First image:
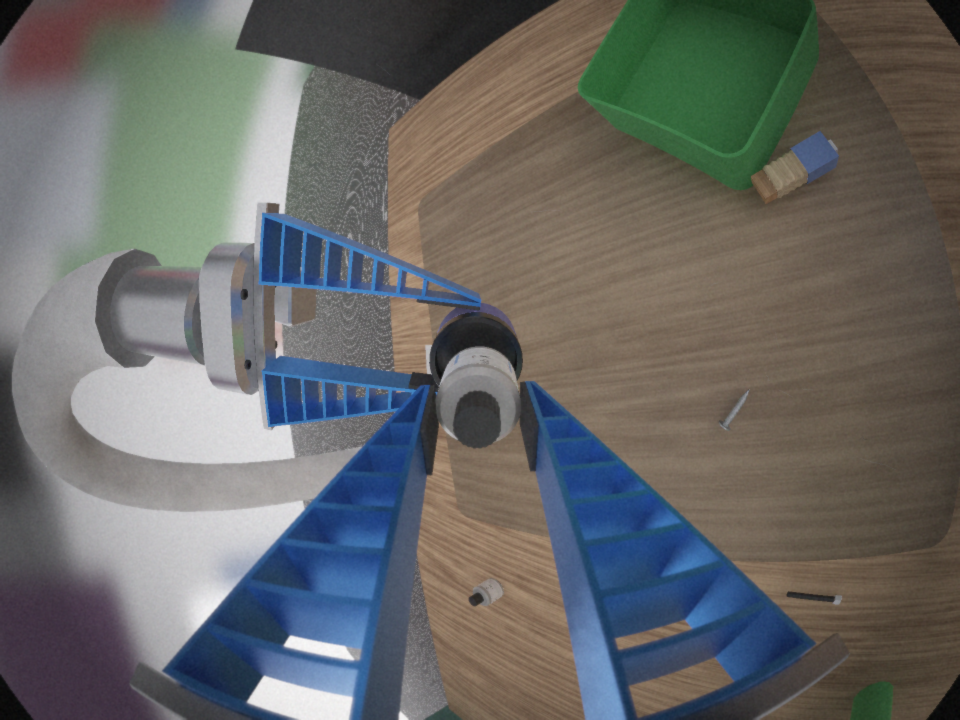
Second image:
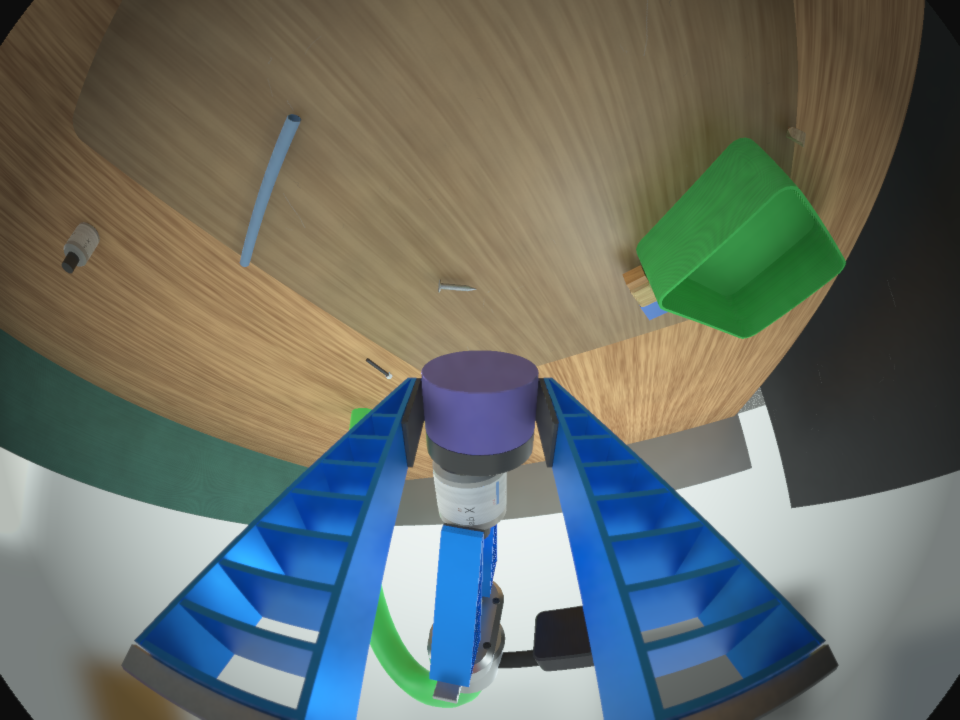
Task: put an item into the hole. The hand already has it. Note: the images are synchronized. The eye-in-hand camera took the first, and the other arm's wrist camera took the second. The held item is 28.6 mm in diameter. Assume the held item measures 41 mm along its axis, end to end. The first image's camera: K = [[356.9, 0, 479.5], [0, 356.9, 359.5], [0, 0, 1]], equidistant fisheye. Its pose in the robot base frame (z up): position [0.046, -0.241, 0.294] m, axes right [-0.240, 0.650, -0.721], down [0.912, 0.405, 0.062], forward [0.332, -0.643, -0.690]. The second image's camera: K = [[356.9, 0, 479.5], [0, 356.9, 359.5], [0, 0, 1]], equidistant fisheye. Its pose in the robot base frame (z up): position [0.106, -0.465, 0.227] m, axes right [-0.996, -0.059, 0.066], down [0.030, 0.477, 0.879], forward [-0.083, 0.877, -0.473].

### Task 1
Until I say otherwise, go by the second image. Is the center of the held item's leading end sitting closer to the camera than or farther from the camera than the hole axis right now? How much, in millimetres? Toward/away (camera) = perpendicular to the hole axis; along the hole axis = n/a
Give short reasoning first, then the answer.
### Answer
The second image: leading end at [468, 456], hole at [480, 444]
The first image: leading end at [479, 379], hole at [475, 362]
Let g be the gap along the axis, d the offset away from the second image's camera, and s the offset to the right in the second image
s ≈ -4.3 mm
In the second image it looks 4.8 mm out along the axis: 0.84 g - 0.55 d - 0.01 s = 4.8
In the first image it looks 1.6 mm across the axis (right is positive): 0.99 d + 0.15 s = 1.6
Solving: g = 7.1 mm, d = 2.3 mm
Answer: 2.3 mm farther
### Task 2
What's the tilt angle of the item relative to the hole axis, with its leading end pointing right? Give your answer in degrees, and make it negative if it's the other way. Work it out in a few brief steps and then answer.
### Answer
Leading end at [468, 456]
30 mm back along its center line: [473, 513]
If it were straight, that would be at [469, 512]
The difference has a component of 3.1 px right
At about 2.34 px/mm, that's 3.1 / 2.34 = 1.3 mm
Its rear end leans asin(1.3 / 30) = 2° that way, so its leading end points left
Answer: -2
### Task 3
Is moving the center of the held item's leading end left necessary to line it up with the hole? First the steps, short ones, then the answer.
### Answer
Leading end at [468, 456], hole at [480, 444]
Gap along the axis ≈ 7.2 mm
Pushed straight in, it lands at [468, 441]
Its miss has a component of 11.5 px left
Scale that way ≈ 2.7 px/mm
Offset = 11.5 / 2.7 = 4.3 mm
Answer: no
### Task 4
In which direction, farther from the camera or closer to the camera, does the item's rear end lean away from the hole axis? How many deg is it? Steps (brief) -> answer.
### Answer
Leading end at [468, 456]
30 mm back along its center line: [473, 513]
If it were straight, that would be at [469, 512]
The difference has a component of 1.5 px closer to the camera
At about 1.58 px/mm, that's 1.5 / 1.58 = 0.9 mm
Its rear end leans asin(0.9 / 30) = 2° that way, so its leading end points farther from the camera
Answer: 2 degrees closer
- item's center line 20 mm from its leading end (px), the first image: [478, 399]
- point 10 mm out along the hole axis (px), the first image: [475, 371]
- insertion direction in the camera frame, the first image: [0.00, -0.34, 0.94]
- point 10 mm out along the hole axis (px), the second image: [480, 465]
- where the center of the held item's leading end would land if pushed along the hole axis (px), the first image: [479, 372]
